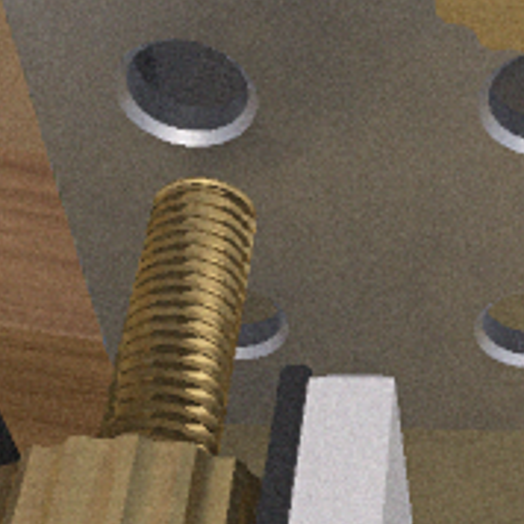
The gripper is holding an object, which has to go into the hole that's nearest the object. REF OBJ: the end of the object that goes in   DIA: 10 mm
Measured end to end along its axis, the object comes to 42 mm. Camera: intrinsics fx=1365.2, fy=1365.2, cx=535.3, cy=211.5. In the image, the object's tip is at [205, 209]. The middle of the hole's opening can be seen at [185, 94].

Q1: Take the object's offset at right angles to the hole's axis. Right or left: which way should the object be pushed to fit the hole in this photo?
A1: It should be pushed to the left.
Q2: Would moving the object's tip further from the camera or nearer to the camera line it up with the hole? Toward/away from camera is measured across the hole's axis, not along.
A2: nearer
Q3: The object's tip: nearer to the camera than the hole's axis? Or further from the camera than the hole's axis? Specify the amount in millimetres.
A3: further, 8 mm
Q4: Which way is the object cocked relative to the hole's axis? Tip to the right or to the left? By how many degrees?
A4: left, 1 deg
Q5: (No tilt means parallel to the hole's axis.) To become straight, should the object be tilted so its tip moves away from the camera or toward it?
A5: It should be tilted so its tip moves away from the camera.
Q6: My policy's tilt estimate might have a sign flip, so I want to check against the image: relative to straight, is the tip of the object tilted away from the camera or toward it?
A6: The tip is tilted toward the camera.
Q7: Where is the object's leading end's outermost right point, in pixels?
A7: [256, 220]
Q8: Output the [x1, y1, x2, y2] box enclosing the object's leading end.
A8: [154, 174, 257, 241]
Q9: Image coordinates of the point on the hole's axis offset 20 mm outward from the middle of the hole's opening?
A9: [142, 255]
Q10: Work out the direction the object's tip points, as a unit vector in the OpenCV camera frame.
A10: [-0.01, -0.75, 0.66]
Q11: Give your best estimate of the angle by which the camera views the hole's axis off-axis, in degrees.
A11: 43 deg
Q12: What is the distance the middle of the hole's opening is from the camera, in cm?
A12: 13.1 cm
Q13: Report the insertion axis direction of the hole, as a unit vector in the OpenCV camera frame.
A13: [0.00, -0.72, 0.69]
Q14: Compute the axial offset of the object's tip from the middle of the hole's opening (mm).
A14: 6 mm
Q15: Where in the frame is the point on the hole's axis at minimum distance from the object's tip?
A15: [174, 136]
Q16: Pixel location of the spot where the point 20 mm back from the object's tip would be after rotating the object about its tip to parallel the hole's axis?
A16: [166, 380]
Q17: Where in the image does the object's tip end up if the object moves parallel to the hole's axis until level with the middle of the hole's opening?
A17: [215, 167]
